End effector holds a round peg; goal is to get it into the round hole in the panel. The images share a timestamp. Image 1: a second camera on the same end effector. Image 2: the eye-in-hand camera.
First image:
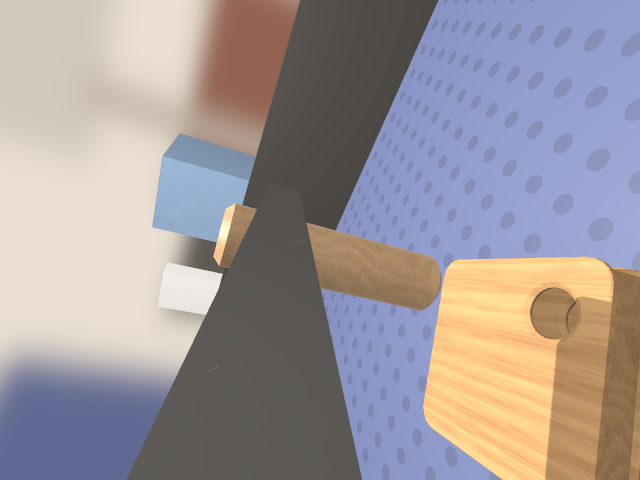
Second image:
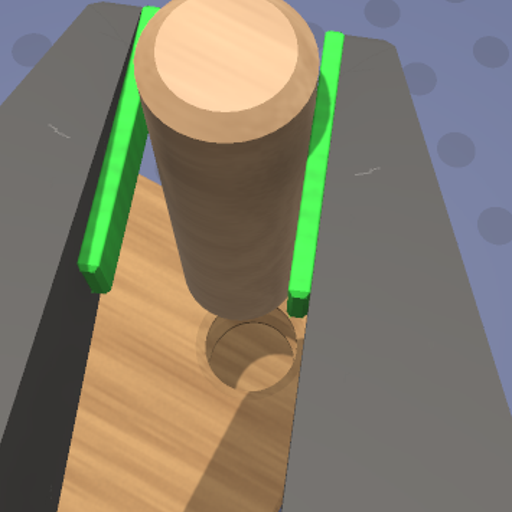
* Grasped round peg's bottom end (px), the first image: (428, 284)
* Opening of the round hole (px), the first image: (549, 312)
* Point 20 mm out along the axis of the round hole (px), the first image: (502, 300)
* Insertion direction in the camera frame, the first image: [0.93, 0.24, 0.27]
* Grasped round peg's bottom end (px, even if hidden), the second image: (242, 268)
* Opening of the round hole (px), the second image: (251, 343)
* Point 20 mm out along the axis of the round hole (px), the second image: (250, 316)
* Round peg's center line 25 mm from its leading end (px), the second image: (237, 204)
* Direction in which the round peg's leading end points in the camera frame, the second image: [-0.10, 0.47, 0.88]
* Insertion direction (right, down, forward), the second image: [-0.11, 0.45, 0.88]
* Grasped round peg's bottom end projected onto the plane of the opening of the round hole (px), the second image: (246, 341)
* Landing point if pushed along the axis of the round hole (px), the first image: (546, 312)
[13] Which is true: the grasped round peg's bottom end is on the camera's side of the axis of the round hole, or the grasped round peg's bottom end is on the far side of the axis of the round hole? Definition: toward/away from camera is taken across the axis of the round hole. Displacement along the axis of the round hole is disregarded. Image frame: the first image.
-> Far side
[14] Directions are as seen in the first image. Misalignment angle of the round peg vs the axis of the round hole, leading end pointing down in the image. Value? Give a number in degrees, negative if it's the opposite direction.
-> 0
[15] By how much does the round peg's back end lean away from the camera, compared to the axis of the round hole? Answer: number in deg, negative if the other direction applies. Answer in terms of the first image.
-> 1
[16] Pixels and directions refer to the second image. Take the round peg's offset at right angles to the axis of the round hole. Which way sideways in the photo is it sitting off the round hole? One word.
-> left
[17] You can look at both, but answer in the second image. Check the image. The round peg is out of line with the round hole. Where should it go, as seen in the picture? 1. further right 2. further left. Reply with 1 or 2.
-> 1
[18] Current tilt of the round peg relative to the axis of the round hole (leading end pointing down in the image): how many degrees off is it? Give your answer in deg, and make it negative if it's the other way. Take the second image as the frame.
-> 1
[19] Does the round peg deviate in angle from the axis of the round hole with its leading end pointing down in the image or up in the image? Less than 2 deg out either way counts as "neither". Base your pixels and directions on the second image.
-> neither
